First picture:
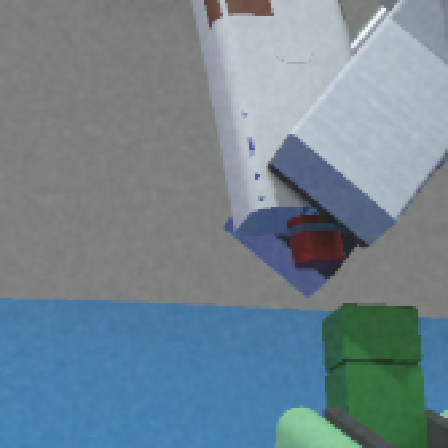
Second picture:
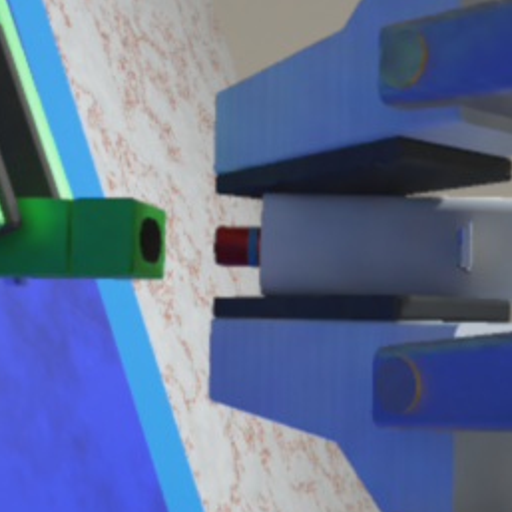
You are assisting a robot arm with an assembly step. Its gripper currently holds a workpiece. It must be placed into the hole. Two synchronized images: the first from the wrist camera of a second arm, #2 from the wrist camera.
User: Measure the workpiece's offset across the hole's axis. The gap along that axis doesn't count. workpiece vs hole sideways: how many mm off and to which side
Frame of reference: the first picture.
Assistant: 5.8 mm, left
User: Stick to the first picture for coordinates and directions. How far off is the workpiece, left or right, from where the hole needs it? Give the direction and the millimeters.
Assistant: 5.8 mm left
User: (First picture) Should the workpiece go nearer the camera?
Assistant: No
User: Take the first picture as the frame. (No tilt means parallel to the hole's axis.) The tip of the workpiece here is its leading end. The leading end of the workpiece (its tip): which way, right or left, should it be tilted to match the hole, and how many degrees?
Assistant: Left, 6°
